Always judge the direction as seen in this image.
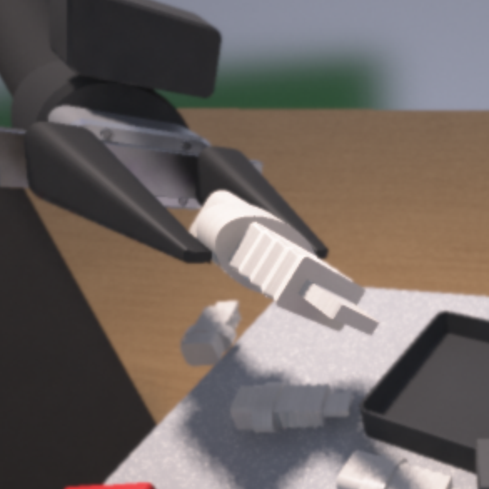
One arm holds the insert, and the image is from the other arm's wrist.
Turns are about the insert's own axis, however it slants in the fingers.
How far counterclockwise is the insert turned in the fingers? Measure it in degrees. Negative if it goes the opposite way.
-26.7
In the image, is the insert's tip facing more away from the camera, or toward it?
toward
